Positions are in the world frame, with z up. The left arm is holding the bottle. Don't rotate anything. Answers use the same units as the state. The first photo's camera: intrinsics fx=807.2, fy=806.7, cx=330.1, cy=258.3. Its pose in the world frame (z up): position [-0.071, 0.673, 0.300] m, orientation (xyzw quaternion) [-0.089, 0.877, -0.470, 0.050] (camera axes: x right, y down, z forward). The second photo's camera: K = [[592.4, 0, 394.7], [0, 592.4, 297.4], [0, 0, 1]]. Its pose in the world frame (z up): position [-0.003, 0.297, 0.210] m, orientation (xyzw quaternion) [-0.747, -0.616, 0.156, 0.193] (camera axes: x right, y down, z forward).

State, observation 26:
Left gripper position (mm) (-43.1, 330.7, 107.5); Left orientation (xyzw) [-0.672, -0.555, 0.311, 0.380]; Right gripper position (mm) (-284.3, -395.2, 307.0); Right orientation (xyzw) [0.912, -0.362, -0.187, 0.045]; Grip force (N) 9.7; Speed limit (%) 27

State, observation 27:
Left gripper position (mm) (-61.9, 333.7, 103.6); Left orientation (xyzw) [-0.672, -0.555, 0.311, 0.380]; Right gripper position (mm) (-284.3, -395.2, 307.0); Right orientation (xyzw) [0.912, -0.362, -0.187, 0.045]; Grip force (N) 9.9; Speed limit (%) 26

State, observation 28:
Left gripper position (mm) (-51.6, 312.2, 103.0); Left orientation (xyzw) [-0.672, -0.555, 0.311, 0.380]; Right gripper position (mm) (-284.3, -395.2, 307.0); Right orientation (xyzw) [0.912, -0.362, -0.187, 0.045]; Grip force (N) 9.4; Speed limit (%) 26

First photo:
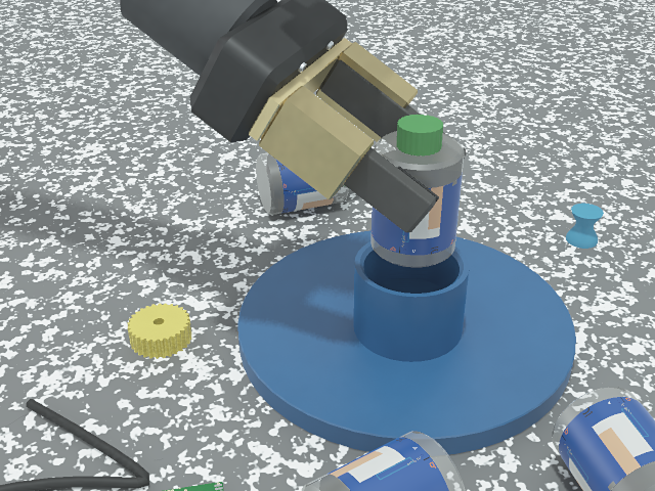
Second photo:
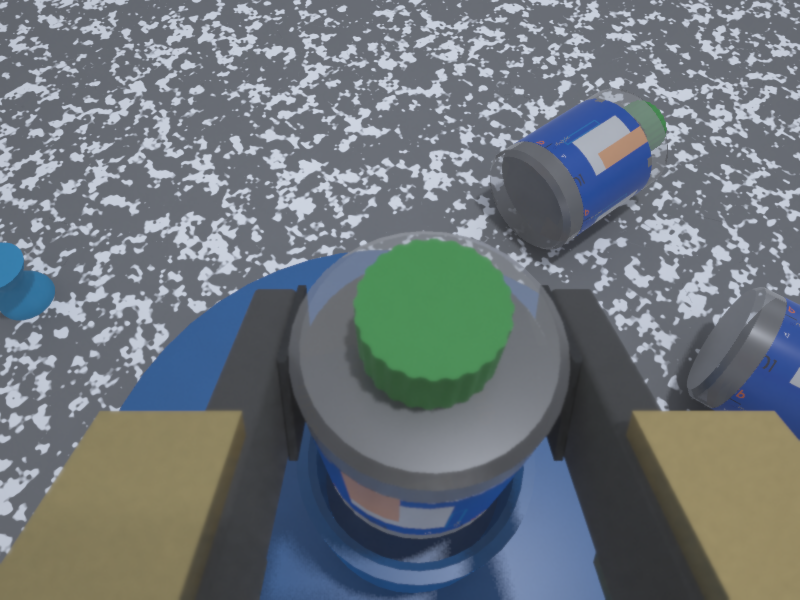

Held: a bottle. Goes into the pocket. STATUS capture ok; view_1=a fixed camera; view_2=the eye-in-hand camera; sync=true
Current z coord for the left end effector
103.0
